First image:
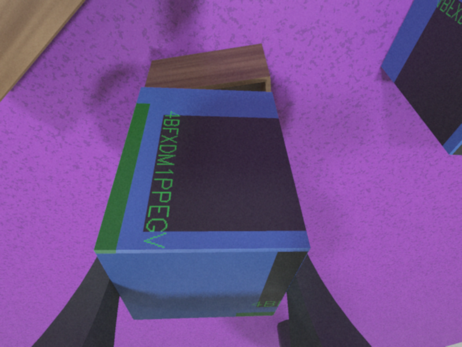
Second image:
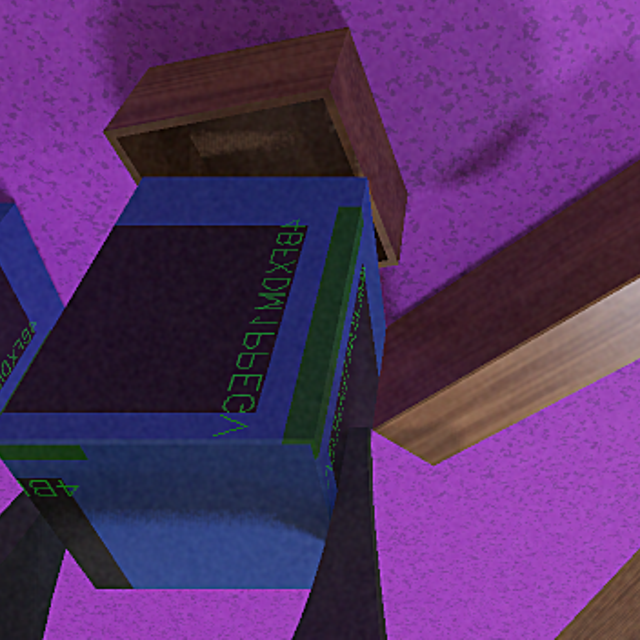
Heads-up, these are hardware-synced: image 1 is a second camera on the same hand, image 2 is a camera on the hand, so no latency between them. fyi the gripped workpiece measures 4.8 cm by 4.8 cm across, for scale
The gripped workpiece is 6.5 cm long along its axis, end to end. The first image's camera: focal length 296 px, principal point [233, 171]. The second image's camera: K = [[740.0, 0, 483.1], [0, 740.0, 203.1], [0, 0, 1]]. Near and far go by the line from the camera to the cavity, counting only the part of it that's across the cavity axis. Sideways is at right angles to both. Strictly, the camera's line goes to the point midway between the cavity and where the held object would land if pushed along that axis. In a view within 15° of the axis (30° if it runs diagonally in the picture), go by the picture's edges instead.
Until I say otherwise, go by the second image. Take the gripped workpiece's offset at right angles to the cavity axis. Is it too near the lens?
No
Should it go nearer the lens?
Yes
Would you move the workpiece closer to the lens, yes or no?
Yes
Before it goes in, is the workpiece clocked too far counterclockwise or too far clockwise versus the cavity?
clockwise
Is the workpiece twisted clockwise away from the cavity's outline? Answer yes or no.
Yes
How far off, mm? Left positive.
-7.2 mm
